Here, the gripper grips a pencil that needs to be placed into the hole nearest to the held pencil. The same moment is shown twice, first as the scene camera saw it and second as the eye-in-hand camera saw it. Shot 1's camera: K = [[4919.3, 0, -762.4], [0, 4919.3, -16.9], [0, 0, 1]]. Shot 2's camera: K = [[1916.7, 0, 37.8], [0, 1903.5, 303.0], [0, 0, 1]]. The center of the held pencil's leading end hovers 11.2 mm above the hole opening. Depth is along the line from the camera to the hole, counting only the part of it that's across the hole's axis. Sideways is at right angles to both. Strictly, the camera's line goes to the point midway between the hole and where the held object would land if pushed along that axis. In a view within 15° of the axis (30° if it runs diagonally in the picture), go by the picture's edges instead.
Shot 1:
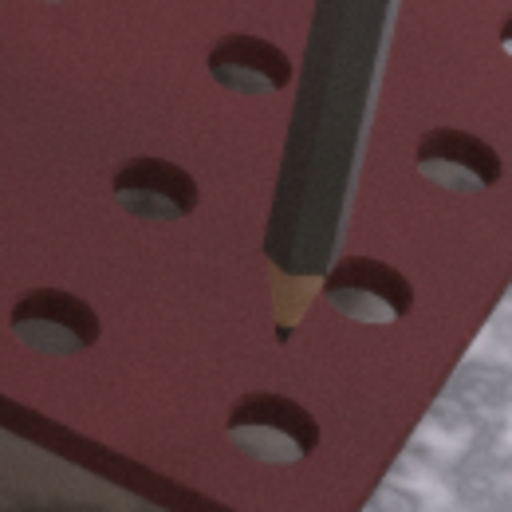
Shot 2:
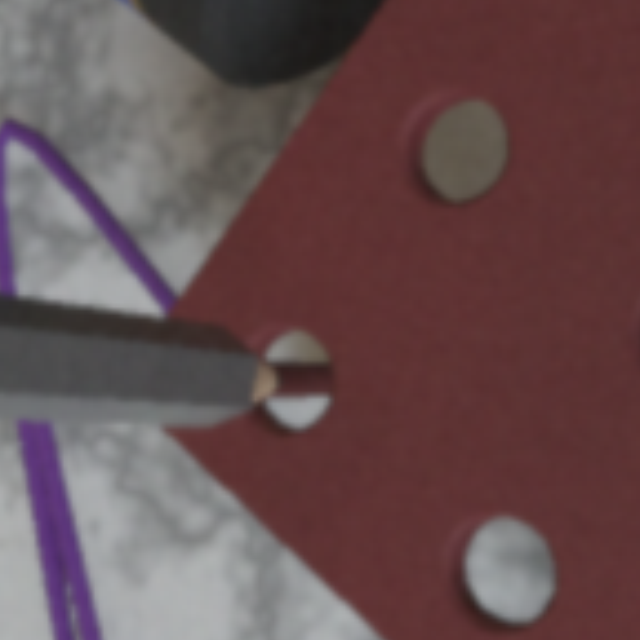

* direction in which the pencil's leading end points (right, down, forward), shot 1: [-0.03, 0.79, 0.62]
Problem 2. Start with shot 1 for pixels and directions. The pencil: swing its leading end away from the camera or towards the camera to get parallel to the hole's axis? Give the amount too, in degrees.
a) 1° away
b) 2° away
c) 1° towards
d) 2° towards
b
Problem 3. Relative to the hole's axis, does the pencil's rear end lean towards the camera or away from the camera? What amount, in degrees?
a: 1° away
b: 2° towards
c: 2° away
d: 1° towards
c
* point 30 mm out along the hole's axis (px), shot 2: (147, 379)
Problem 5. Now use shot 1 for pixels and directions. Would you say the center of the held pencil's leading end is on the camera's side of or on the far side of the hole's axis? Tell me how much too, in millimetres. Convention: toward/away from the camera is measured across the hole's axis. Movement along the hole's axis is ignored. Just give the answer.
5 mm to the far side
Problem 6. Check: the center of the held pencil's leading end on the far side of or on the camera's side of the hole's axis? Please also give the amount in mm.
5 mm to the far side
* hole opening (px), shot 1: (271, 427)
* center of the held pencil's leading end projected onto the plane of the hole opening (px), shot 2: (323, 381)
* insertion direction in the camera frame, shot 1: [-0.08, 0.74, 0.66]
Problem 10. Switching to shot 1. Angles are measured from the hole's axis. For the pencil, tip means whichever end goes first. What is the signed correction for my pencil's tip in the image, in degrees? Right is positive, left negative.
-4°
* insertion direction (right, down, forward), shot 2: [0.56, 0.03, 0.83]
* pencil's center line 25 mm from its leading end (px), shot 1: (313, 198)
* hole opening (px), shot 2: (283, 379)
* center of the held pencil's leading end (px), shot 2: (277, 381)
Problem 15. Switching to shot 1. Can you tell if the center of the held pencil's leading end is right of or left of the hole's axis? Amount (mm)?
2 mm left
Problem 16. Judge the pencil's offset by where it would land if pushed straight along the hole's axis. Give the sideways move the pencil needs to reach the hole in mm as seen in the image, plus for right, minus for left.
+2 mm
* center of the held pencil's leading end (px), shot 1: (281, 341)
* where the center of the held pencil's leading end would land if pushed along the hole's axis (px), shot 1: (263, 400)
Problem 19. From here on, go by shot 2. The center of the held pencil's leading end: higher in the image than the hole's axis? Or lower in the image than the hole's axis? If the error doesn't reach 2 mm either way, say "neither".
neither
